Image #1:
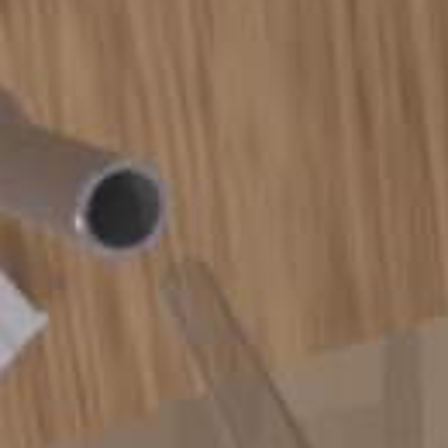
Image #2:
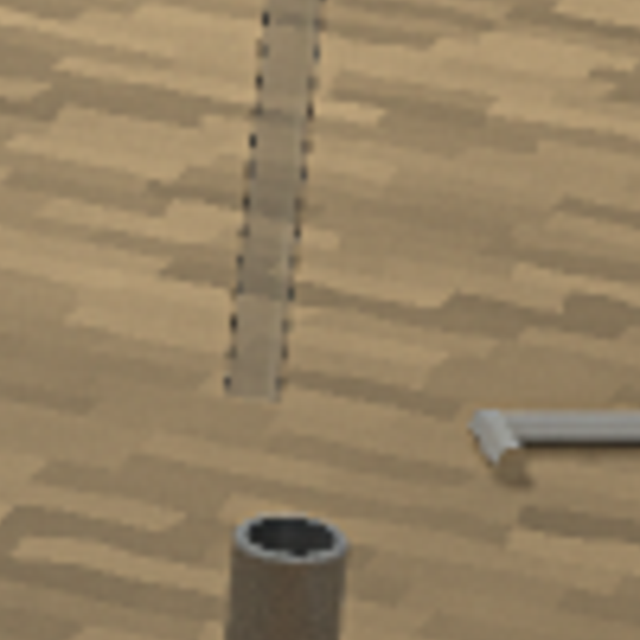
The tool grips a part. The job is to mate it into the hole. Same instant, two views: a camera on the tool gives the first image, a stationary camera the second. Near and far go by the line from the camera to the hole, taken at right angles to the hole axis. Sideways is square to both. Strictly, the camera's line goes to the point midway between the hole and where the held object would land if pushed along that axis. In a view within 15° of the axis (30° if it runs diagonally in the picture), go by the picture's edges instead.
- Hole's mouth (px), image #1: x=124, y=209
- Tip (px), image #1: x=186, y=284
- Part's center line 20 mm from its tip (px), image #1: x=219, y=347
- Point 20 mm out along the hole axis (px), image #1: x=209, y=244
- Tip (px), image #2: x=252, y=399
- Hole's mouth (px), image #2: x=291, y=536
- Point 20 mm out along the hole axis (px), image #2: x=306, y=371
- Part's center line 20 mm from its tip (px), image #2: x=271, y=220
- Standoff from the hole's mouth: 15.5 mm
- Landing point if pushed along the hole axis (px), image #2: x=241, y=525
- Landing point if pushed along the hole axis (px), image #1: x=122, y=255
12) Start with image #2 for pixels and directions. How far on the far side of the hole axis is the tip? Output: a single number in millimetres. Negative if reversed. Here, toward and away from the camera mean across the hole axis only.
1.7
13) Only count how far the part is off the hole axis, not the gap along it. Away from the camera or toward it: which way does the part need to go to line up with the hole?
toward
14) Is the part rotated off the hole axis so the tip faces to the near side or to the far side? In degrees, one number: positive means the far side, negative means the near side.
-21
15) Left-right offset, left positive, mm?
5.7 mm
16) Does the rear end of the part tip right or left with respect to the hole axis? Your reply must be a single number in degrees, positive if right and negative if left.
1
